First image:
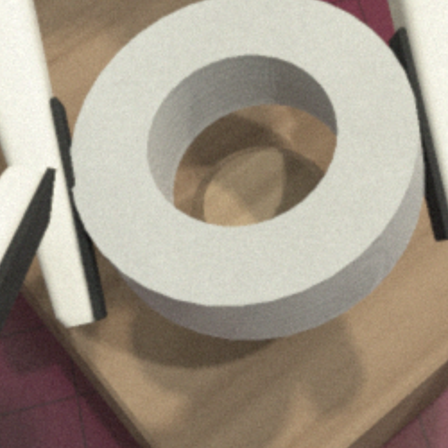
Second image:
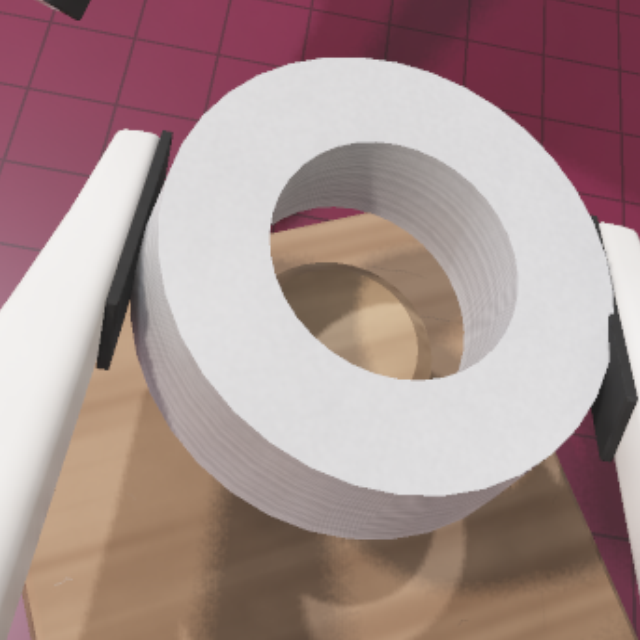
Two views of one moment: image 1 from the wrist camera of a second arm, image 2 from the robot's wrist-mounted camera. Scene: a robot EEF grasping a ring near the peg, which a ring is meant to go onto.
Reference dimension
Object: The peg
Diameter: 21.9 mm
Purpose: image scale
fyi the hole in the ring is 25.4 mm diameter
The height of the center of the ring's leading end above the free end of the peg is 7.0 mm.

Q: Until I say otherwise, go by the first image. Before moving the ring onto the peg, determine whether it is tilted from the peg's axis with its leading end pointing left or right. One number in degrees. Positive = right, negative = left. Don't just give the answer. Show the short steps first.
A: Leading end at [260, 182]
10 mm back along its center line: [246, 150]
If it were straight, that would be at [258, 148]
The difference has a component of 11.4 px left
At about 7.49 px/mm, that's 11.4 / 7.49 = 1.5 mm
Its upper end leans asin(1.5 / 10) = 9° that way, so its leading end points right
So: +9

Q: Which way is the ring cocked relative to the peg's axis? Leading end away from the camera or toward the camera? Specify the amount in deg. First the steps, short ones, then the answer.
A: Leading end at [260, 182]
10 mm back along its center line: [246, 150]
If it were straight, that would be at [258, 148]
The difference has a component of 1.1 px toward the camera
At about 6.52 px/mm, that's 1.1 / 6.52 = 0.2 mm
Its upper end leans asin(0.2 / 10) = 1° that way, so its leading end points away from the camera
So: Away, 1 degree
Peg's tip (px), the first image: [264, 204]
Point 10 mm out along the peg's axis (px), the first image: [262, 172]
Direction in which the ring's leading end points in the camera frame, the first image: [0.13, 0.46, 0.88]
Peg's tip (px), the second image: [337, 342]
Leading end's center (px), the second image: [351, 314]
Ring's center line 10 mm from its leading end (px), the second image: [383, 271]
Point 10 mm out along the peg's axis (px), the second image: [353, 299]
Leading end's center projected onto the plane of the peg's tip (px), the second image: [340, 343]
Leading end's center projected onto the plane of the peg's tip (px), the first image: [262, 204]
